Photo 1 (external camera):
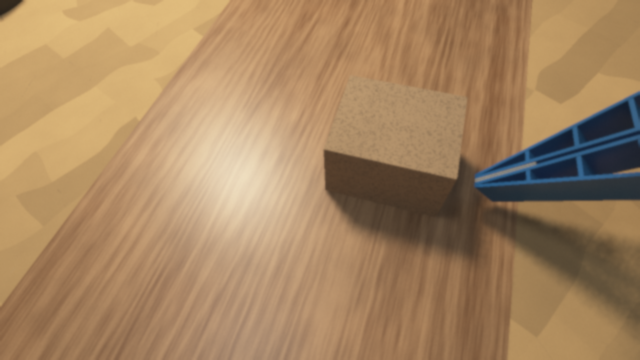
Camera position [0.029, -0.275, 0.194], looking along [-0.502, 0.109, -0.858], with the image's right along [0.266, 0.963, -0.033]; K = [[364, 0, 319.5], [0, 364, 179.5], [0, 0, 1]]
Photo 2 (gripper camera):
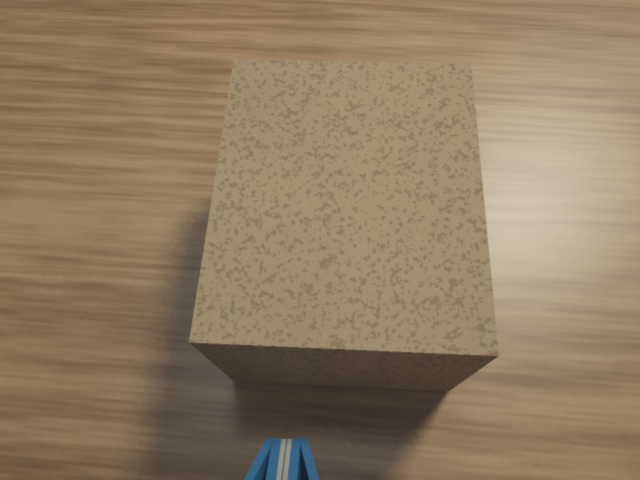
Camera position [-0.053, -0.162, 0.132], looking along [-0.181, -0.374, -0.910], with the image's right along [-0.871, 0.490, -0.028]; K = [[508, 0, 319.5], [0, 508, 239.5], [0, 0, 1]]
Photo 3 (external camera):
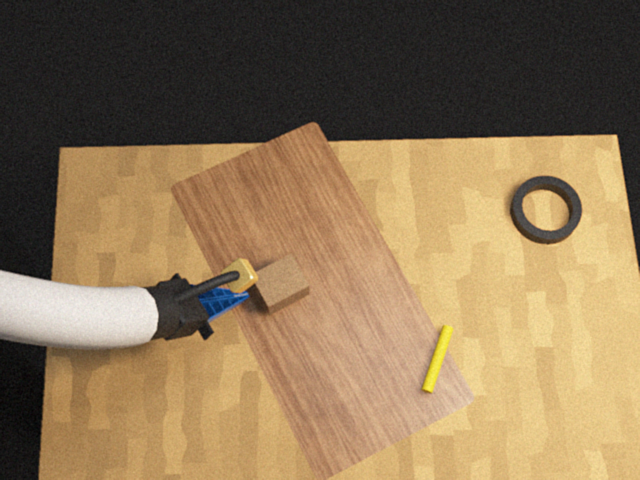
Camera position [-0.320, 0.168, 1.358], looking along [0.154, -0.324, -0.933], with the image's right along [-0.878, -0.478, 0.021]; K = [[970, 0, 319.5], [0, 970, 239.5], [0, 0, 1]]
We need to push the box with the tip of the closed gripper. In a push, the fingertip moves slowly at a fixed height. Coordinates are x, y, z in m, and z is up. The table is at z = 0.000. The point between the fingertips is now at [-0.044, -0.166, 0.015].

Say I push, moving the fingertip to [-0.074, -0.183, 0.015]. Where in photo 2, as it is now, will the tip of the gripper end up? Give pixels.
[365, 337]

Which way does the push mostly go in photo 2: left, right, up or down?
up

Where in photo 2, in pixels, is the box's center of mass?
[345, 231]

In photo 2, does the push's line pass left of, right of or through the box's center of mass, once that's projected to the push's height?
Right of it

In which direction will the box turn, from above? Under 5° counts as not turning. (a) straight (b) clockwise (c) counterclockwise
c
